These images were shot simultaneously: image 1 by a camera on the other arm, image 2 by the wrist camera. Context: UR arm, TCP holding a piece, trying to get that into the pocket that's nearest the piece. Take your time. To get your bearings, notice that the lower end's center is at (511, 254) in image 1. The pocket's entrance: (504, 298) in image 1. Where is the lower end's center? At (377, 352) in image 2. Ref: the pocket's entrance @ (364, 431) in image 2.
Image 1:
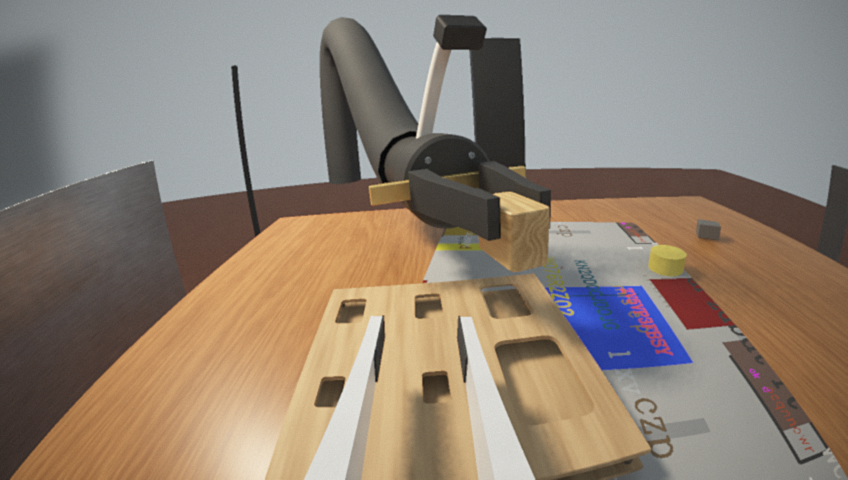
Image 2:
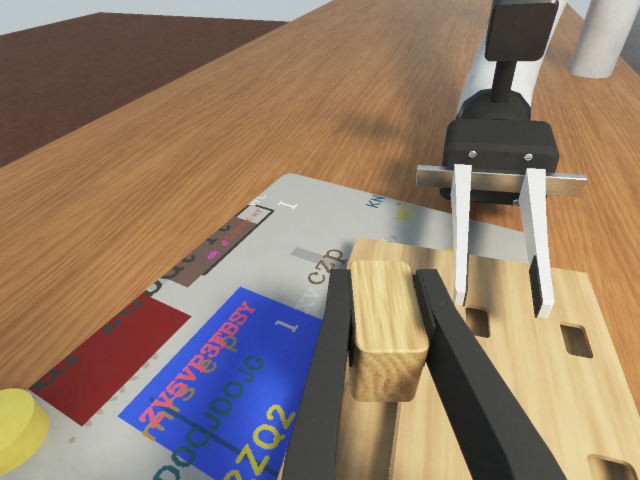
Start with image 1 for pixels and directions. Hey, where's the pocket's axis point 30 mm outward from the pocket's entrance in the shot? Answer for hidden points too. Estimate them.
(505, 254)

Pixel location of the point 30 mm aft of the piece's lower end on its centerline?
(511, 202)

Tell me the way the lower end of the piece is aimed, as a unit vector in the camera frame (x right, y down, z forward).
[0.08, 0.94, 0.34]

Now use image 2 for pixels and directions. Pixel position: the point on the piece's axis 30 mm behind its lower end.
(385, 300)

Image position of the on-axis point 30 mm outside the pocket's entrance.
(369, 393)

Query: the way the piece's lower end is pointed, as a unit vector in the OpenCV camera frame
[0.00, 0.78, 0.62]

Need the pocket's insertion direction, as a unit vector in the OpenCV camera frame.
[0.01, 0.78, 0.63]

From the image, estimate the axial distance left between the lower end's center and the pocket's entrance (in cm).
3.58 cm

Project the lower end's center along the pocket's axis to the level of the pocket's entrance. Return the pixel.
(371, 399)

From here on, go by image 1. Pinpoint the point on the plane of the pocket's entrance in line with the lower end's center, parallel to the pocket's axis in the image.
(510, 310)

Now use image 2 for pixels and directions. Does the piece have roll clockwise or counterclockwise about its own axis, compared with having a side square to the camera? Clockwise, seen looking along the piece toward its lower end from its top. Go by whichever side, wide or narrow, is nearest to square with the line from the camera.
Counterclockwise

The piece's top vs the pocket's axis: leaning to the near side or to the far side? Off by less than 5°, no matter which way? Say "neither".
neither

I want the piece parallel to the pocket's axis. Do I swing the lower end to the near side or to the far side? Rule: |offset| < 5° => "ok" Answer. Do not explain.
ok

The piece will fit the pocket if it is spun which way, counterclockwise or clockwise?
clockwise

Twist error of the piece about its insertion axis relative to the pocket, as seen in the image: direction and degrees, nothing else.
counterclockwise 15°

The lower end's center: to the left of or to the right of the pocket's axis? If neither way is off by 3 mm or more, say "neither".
neither

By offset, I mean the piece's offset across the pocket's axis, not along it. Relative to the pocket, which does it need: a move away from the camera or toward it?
toward

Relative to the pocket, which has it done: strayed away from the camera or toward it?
away

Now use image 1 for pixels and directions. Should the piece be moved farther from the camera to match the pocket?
Yes

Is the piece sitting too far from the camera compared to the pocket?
No
